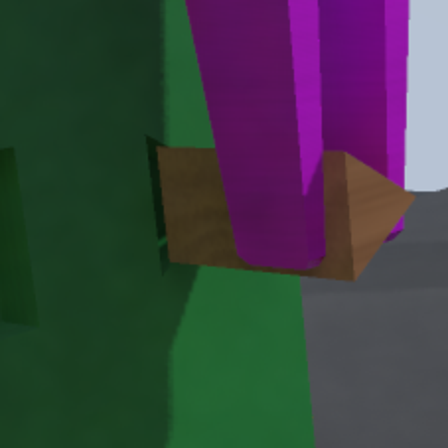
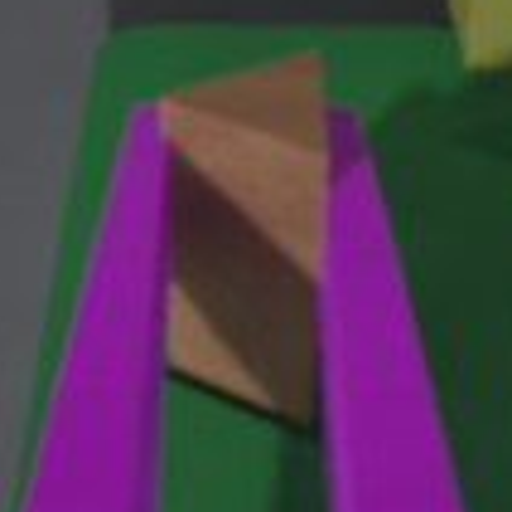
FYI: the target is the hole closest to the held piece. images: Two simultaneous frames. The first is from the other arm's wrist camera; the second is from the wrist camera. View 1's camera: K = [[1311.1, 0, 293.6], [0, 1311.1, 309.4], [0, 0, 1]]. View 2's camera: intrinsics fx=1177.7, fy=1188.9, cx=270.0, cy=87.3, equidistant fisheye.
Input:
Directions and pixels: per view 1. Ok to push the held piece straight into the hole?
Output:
Yes. It's lined up and straight, so slide it straight in.
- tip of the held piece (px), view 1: (187, 198)
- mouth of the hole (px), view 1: (183, 198)
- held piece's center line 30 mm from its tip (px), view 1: (326, 207)
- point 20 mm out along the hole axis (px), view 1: (272, 203)
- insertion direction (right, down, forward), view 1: [-0.76, -0.09, 0.65]
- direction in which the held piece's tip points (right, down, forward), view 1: [-0.76, -0.10, 0.64]
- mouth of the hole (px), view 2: (259, 370)
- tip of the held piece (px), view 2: (261, 364)
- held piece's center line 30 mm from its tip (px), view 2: (266, 167)
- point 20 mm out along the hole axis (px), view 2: (262, 248)
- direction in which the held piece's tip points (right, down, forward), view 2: [-0.02, 0.83, 0.56]
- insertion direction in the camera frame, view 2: [-0.02, 0.83, 0.56]
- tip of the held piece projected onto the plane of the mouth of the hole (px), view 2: (261, 370)
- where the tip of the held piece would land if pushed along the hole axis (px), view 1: (182, 198)
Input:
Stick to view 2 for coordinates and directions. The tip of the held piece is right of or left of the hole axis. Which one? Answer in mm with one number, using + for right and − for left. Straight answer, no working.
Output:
0
